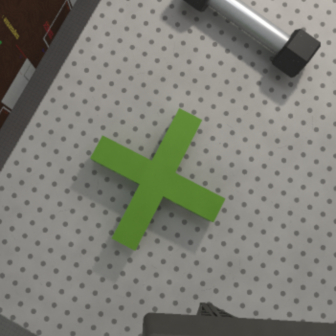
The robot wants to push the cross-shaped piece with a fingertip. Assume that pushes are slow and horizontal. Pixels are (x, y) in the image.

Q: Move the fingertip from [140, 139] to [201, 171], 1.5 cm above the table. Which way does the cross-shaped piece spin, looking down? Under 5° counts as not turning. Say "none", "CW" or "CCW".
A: CW
